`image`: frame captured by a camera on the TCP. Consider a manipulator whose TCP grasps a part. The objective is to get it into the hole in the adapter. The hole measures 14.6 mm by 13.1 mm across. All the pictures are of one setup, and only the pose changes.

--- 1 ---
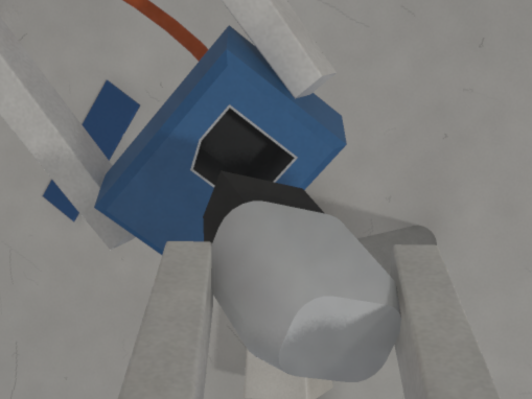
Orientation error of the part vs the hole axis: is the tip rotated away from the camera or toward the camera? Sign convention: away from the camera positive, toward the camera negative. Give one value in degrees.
-3
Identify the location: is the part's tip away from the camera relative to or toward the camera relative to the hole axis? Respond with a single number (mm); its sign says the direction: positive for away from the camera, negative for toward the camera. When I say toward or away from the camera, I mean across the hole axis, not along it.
-3.3
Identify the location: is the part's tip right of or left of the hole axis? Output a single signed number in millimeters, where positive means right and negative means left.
1.7
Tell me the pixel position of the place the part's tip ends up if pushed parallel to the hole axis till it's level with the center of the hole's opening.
[249, 142]

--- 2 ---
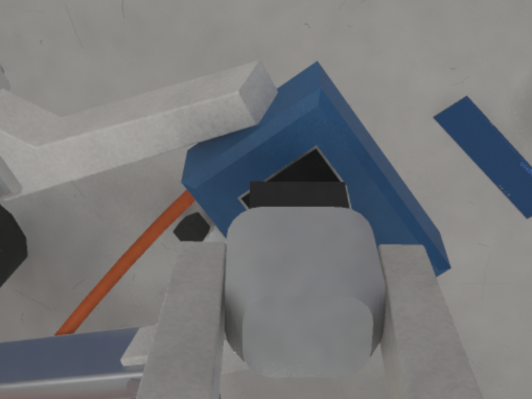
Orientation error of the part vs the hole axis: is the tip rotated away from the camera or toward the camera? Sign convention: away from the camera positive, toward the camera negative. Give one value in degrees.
-1
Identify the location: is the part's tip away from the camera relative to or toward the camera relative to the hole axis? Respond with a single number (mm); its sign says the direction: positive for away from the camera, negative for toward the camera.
-1.5
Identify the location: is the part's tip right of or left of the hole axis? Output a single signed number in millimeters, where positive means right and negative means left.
-1.0
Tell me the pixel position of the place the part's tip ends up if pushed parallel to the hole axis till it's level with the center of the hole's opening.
[295, 196]

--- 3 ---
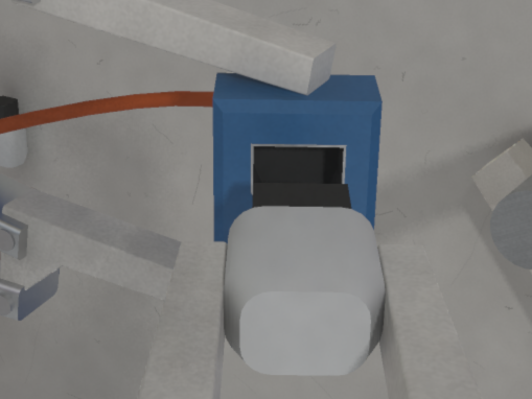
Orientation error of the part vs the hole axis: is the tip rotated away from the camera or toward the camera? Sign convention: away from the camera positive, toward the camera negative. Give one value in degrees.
0
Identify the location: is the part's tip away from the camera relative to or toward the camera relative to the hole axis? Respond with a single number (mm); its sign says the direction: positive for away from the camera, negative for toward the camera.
0.0
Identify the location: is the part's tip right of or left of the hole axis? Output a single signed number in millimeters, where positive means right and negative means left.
0.0
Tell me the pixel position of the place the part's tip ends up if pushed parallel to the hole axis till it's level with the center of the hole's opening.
[297, 184]

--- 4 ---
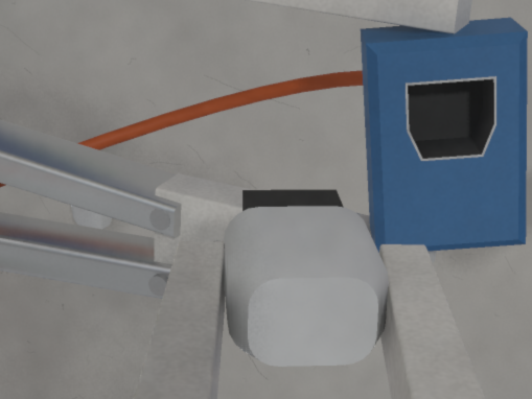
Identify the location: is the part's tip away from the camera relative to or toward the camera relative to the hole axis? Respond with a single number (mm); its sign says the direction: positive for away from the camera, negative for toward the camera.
2.1
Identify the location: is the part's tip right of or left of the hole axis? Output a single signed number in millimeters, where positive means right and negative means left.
-29.8
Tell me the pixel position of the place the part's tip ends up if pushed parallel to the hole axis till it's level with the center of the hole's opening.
[287, 177]

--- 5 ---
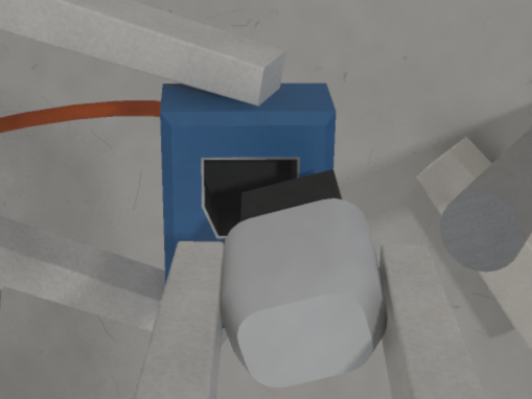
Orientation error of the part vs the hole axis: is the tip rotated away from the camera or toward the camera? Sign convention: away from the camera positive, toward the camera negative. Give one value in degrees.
-3
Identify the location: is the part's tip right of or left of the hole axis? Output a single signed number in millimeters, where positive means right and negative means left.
6.9
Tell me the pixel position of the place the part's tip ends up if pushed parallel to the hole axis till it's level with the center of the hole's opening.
[294, 194]

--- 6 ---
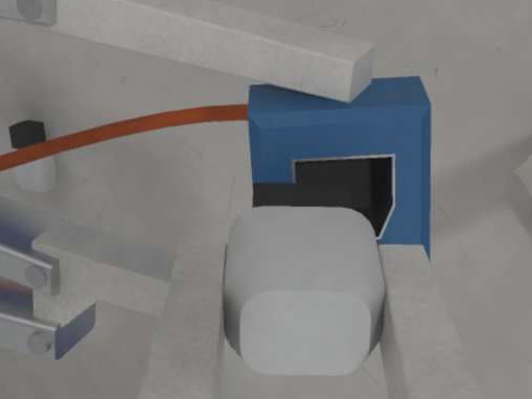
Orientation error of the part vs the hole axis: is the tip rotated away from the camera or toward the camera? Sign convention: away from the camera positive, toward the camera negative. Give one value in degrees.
0
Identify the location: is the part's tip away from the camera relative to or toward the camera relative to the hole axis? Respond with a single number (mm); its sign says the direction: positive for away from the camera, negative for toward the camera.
2.4
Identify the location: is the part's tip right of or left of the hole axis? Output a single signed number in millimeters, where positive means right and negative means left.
-7.2
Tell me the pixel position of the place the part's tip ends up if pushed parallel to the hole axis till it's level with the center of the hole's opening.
[299, 218]

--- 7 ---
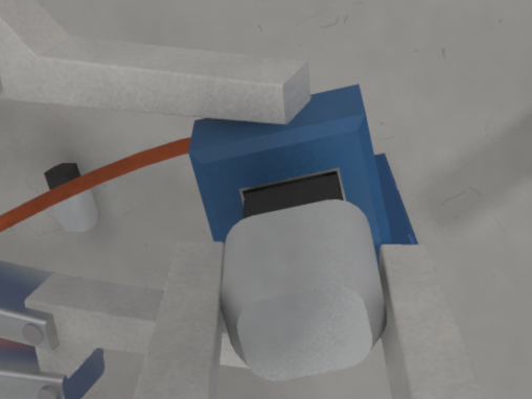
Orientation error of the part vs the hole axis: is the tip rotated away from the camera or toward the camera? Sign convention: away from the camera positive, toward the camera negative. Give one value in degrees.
0
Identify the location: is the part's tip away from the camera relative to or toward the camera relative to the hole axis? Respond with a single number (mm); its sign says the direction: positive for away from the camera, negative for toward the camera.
-0.1
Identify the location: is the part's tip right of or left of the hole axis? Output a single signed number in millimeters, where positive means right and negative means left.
0.1
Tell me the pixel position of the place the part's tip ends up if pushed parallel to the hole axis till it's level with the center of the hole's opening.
[299, 218]

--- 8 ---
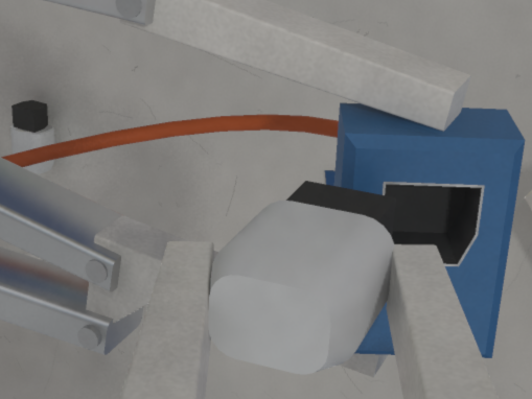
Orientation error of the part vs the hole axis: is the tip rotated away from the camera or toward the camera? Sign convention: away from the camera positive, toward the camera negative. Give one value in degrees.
7
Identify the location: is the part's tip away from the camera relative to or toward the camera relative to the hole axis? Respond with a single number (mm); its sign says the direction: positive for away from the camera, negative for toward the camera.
-4.0
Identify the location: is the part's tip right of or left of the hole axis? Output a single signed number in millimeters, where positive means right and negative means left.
-12.2
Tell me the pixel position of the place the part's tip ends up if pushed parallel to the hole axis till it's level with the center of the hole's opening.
[346, 220]
